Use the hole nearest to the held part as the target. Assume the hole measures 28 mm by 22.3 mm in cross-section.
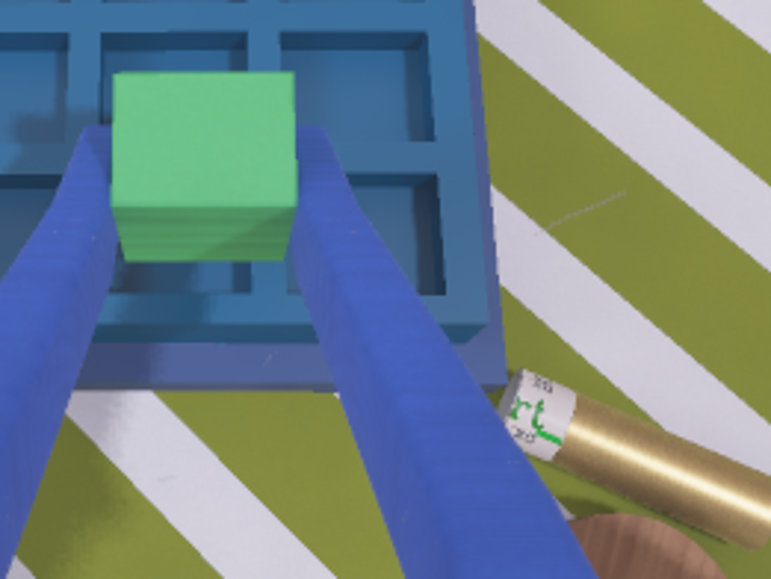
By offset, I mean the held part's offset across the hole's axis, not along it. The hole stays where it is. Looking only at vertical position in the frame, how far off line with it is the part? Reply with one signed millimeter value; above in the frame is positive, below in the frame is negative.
-1 mm
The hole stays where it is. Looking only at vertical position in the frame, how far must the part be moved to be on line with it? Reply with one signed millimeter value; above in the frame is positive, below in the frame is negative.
+1 mm
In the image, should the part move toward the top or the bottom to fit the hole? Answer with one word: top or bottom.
top
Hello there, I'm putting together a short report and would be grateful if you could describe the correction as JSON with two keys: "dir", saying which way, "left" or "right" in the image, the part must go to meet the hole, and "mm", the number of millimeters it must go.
{"dir": "left", "mm": 6}
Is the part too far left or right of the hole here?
right
